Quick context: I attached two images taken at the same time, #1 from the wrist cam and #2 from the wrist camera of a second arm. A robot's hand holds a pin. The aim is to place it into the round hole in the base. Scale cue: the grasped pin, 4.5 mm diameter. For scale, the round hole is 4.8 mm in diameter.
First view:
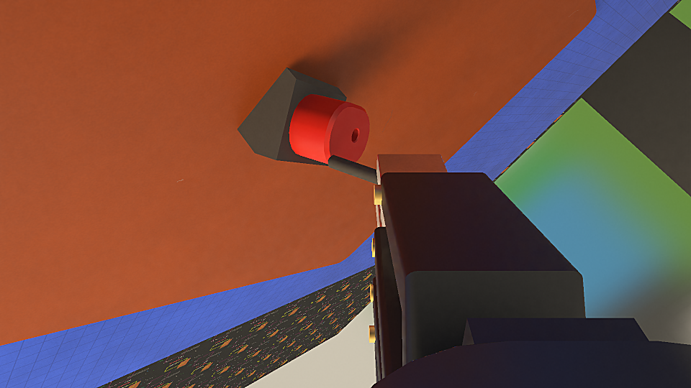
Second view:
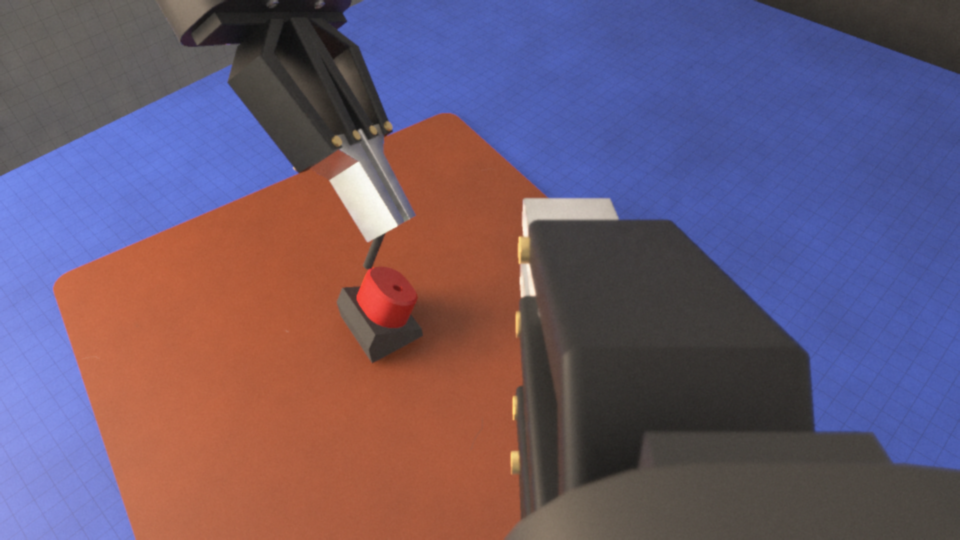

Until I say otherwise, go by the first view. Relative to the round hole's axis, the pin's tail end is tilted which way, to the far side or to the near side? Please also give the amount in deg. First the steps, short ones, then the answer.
If it were straight, the pin would be seen about 60° from end-on
It's seen about 61° from end-on
Its tail end leans 61 - 60 = 1° to the far side, so its tip points to the near side
=> Far side, 1 degree
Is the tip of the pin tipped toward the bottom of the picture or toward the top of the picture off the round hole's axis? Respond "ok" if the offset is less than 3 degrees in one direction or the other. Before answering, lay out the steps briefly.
Tip at [330, 160]
10 mm back along its center line: [355, 169]
If it were straight, that would be at [355, 168]
The difference has a component of 1.0 px toward the bottom of the picture
At about 3.02 px/mm, that's 1.0 / 3.02 = 0.3 mm
Its tail end leans asin(0.3 / 10) = 2° that way, so its tip points toward the top of the picture
=> ok
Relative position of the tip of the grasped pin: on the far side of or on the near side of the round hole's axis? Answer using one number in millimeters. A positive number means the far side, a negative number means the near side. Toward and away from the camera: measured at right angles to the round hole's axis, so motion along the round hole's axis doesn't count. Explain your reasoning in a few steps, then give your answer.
The first view: tip at [330, 160], round hole at [355, 135]
The second view: tip at [367, 267], round hole at [397, 288]
Let g be the gap along the axis, d the offset away from the first view's camera, and s the offset downward in the first view
s ≈ 11.0 mm
In the first view it looks -6.1 mm out along the axis: 0.88 g + 0.48 d - 0.02 s = -6.1
In the second view it looks 3.1 mm out along the axis: 0.84 g - 0.4 d - 0.36 s = 3.1
Solving: g = 1.4 mm, d = -14.8 mm
=> -14.8
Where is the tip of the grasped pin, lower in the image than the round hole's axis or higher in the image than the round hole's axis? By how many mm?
Lower, 11.0 mm
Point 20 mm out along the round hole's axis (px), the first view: [404, 148]
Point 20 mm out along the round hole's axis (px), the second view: [412, 256]
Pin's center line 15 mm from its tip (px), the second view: [376, 243]
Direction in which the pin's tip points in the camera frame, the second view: [-0.39, 0.78, 0.50]
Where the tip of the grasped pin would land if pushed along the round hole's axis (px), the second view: [366, 269]
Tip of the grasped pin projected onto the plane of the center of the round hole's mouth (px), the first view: [327, 159]
